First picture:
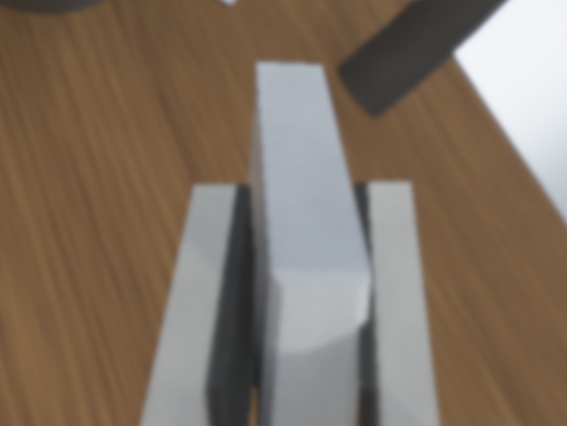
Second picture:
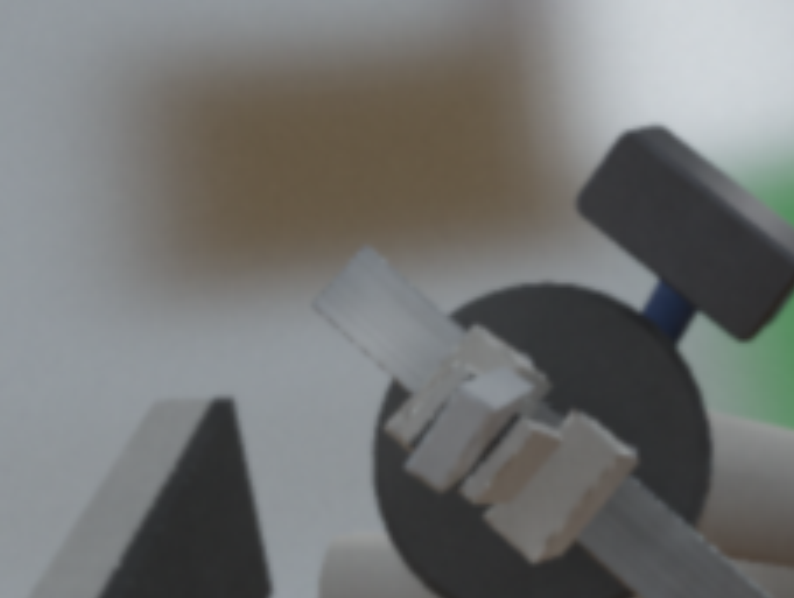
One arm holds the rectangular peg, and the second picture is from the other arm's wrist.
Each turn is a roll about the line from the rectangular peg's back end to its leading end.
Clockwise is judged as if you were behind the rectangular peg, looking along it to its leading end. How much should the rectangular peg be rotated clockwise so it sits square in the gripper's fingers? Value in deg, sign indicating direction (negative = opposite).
-6
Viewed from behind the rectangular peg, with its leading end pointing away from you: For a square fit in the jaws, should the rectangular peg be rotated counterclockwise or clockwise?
counterclockwise
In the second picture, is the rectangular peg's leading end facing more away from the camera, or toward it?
toward
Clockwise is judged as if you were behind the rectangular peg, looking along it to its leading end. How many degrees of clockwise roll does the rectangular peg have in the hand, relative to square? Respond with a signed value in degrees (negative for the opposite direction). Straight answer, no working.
6
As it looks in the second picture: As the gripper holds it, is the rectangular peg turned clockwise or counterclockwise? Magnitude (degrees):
counterclockwise, 6 degrees
